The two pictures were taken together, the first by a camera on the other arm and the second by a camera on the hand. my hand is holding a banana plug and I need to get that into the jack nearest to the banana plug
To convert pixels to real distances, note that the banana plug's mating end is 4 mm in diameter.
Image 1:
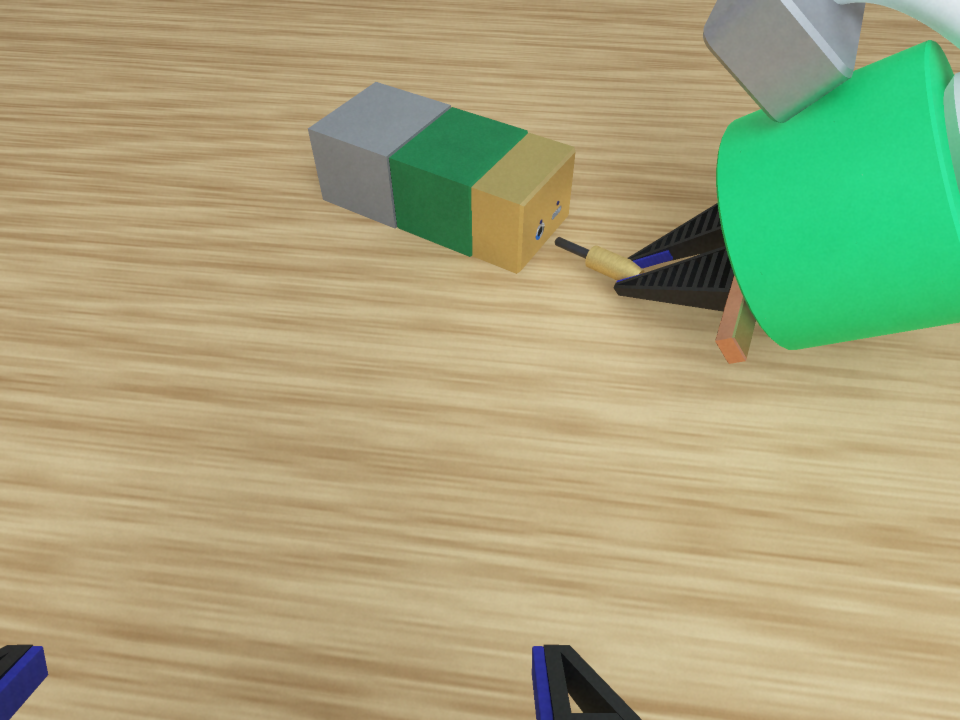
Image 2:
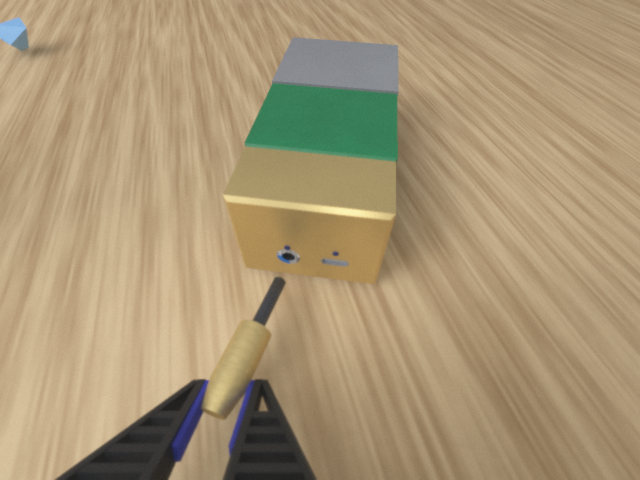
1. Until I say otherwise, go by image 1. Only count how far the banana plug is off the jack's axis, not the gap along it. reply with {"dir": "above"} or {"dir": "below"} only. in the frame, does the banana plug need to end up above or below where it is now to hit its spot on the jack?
{"dir": "above"}

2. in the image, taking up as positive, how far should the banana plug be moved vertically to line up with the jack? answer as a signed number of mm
+1 mm

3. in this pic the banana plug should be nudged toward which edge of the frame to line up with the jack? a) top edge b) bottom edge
a

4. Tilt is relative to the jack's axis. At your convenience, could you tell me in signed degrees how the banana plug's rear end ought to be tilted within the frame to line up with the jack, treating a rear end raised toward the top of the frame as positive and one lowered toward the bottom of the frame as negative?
+3°

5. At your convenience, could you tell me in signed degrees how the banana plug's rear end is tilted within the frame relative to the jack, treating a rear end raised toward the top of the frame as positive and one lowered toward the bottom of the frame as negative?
-3°

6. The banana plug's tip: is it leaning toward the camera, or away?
away
